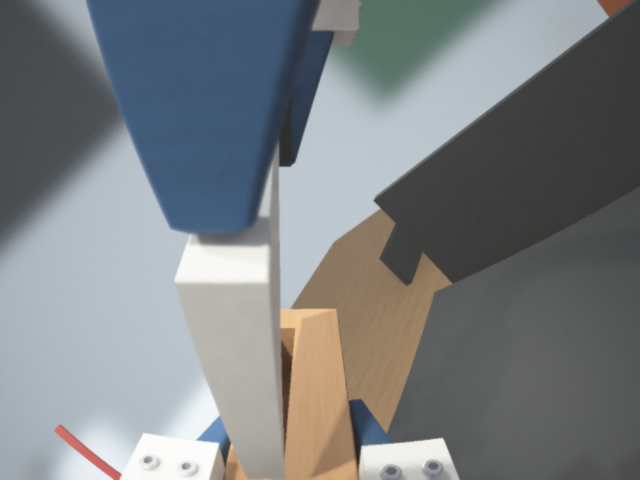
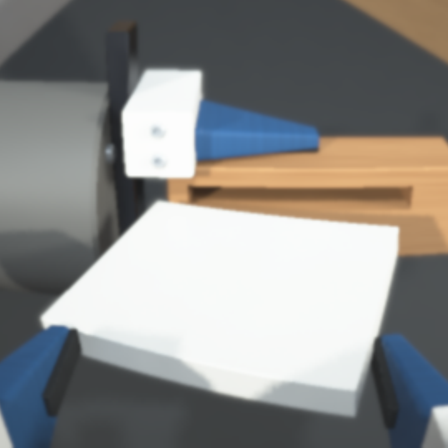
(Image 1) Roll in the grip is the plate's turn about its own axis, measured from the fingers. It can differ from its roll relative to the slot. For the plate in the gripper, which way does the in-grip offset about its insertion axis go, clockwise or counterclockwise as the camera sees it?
counterclockwise
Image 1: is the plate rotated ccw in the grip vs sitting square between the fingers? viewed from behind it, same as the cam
yes
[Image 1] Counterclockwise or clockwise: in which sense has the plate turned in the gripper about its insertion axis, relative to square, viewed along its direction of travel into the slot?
Counterclockwise
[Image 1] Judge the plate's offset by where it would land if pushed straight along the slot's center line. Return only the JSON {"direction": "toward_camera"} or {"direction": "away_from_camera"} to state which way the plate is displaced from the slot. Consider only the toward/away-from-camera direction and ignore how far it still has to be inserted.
{"direction": "toward_camera"}
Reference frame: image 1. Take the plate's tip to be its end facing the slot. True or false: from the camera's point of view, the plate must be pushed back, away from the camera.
True
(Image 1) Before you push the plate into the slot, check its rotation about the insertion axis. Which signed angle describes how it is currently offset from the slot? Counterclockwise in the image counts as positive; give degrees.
+5°
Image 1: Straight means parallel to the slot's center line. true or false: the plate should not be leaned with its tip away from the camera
true
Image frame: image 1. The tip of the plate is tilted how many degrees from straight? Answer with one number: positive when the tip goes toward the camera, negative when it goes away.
-19°
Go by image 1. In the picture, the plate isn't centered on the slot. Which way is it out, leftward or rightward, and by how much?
Leftward, 2.1 mm
